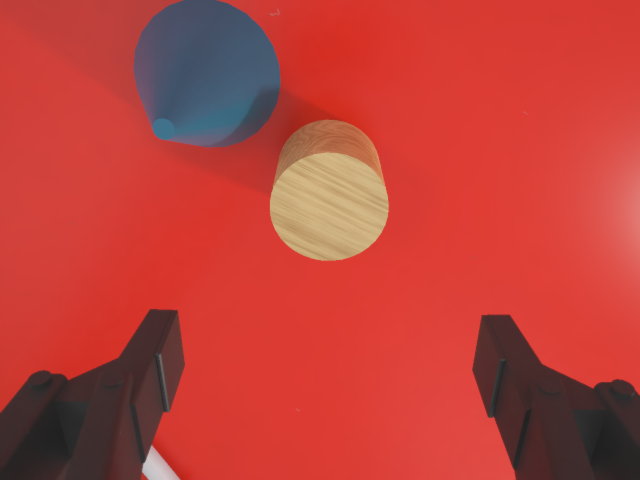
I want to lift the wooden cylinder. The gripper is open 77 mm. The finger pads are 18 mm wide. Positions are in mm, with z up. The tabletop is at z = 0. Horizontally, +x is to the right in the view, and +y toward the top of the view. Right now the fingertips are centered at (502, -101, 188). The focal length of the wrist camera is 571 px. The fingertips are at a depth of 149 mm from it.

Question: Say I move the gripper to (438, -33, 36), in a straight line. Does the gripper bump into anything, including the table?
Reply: No

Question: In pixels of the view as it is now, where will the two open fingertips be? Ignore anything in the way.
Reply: (97, 0) and (271, 2)

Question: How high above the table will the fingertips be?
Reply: 36 mm
